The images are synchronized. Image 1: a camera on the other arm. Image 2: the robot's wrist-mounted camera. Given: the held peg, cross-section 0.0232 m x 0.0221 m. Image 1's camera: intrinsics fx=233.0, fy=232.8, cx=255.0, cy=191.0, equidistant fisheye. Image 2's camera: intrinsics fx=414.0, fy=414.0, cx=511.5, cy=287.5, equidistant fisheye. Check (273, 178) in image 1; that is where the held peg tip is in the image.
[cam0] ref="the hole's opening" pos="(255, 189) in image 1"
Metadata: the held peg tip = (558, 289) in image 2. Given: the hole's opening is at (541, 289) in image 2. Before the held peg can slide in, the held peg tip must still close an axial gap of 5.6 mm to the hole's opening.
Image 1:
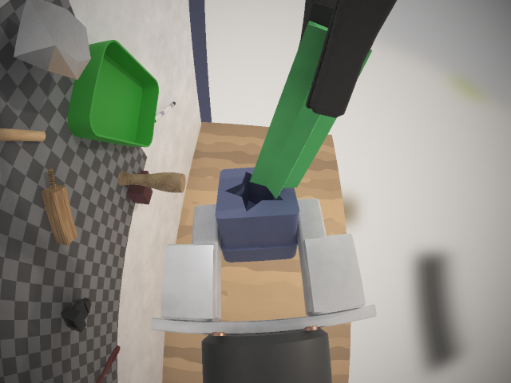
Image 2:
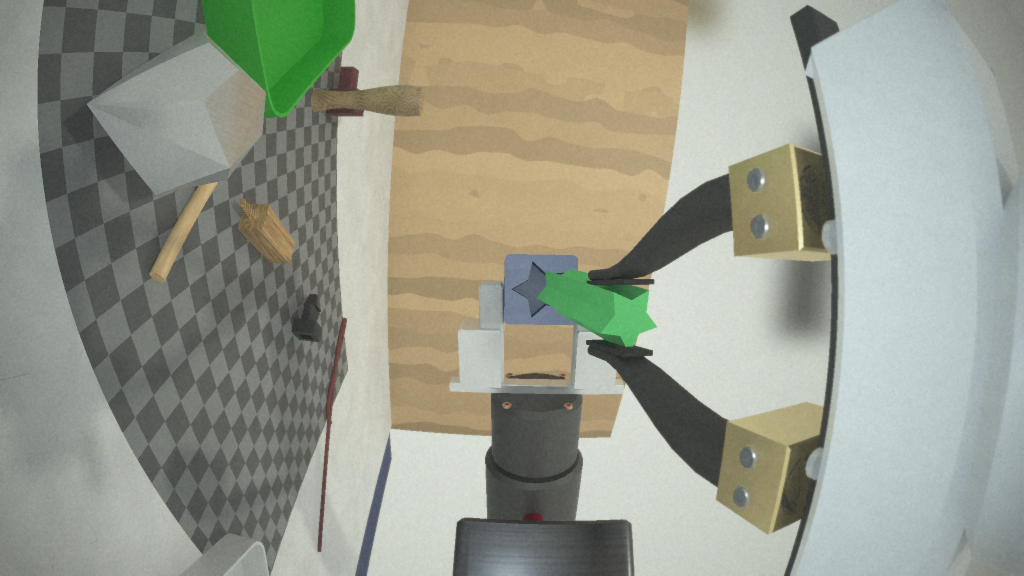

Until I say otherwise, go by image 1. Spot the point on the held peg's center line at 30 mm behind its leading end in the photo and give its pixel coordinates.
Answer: (296, 127)
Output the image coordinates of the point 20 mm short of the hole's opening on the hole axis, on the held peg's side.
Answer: (253, 154)
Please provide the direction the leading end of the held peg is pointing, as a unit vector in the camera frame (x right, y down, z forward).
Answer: [-0.25, 0.62, 0.75]
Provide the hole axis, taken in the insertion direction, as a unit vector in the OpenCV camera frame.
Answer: [0.05, 0.74, 0.67]
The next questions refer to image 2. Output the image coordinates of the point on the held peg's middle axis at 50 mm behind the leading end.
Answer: (605, 308)
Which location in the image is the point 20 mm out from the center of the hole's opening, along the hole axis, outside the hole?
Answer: (542, 289)
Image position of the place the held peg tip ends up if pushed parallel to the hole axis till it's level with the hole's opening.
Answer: (557, 289)
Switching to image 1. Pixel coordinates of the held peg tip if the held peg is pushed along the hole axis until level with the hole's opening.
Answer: (273, 187)
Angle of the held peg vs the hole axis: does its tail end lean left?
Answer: No
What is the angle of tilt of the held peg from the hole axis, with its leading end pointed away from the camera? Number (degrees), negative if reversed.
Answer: 8
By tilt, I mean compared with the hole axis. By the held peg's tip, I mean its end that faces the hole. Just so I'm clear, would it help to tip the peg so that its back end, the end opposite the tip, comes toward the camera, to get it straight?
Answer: No
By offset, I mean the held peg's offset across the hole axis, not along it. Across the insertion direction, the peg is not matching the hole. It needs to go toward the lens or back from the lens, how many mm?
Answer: Toward the lens, 1 mm.
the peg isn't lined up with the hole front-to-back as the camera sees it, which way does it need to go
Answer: forward, toward the camera
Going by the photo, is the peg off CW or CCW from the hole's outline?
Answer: It's off 21° CCW.
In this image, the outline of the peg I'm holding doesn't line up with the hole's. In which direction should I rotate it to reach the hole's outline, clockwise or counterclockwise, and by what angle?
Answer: Clockwise, 21°.
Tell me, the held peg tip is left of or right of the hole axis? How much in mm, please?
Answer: Right, 8 mm
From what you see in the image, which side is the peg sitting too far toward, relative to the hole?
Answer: The right
